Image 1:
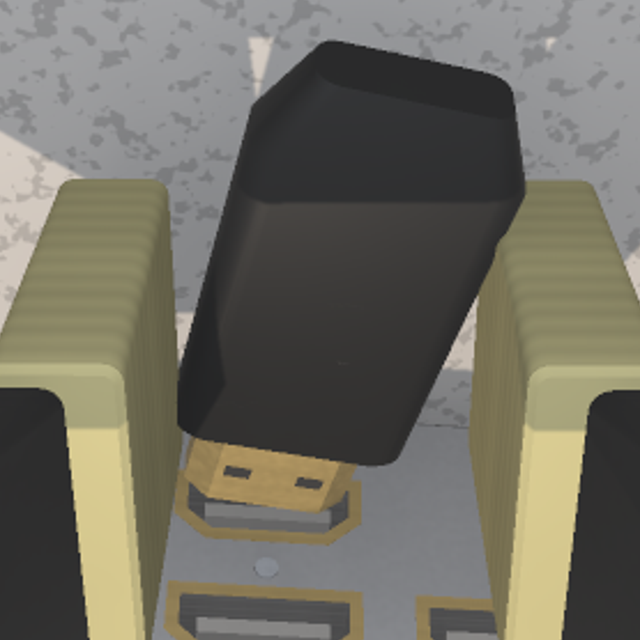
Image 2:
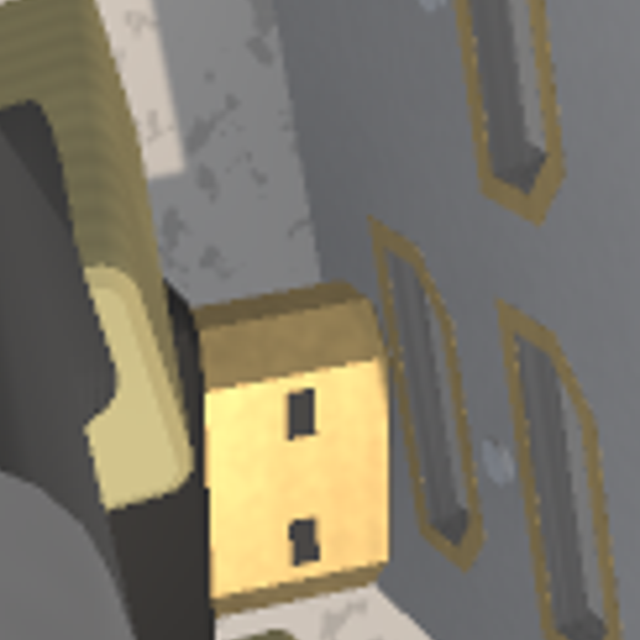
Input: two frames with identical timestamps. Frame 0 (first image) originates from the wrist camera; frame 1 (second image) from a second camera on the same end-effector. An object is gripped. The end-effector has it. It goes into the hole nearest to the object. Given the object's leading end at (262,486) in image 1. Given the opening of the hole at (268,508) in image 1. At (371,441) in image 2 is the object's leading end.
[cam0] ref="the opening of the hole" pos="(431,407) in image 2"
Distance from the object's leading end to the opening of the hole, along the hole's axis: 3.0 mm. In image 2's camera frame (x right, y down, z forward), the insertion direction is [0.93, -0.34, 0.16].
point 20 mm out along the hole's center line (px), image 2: (19,557)
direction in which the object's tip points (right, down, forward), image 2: [0.96, -0.19, 0.20]

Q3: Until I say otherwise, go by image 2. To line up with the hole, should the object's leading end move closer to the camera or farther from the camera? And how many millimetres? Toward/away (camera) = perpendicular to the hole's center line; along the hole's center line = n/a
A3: closer, 1 mm

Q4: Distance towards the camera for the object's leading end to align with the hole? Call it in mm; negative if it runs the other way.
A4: +1
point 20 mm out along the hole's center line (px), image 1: (287,363)

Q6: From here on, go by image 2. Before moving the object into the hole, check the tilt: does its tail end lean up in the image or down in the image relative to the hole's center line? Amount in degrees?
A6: up, 8°

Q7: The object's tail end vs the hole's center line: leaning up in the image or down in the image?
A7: up
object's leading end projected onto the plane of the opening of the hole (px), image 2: (431,419)

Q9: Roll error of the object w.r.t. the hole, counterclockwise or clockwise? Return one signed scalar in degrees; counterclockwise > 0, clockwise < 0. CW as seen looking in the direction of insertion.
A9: 0
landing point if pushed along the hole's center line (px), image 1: (260,505)
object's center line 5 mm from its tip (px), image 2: (267,462)

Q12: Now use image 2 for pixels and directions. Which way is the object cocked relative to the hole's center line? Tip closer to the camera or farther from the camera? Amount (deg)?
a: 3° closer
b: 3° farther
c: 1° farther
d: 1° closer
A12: b
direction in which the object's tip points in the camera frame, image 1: [-0.24, 0.65, 0.72]
